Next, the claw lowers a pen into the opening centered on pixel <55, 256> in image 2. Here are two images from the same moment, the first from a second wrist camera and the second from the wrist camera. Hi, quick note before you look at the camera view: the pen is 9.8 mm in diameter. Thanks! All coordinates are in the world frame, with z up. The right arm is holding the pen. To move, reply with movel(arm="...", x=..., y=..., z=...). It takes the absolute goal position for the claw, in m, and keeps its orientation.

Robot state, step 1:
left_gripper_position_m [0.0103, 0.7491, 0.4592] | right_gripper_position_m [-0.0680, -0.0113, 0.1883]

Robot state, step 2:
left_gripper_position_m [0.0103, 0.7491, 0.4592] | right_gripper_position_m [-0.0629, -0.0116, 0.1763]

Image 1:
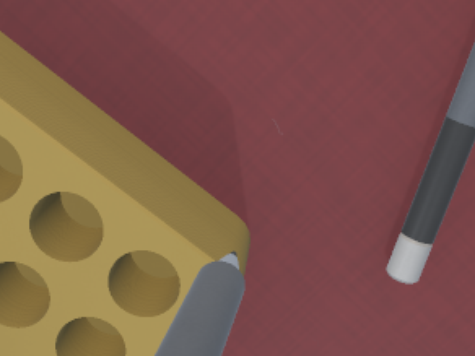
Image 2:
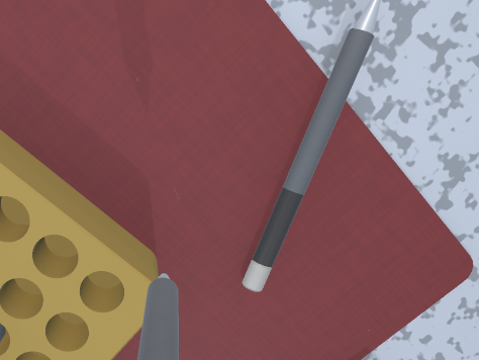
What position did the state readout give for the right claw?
[-0.0629, -0.0116, 0.1763]

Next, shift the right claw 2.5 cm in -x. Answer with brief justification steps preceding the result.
Now at [-0.0629, -0.0116, 0.1763]
Move by [-0.0250, 0.0000, 0.0000]
x: -0.0629 - 0.0250 = -0.0879
y: -0.0116 + 0.0000 = -0.0116
z: 0.1763 + 0.0000 = 0.1763
So: movel(arm="right", x=-0.0879, y=-0.0116, z=0.1763)
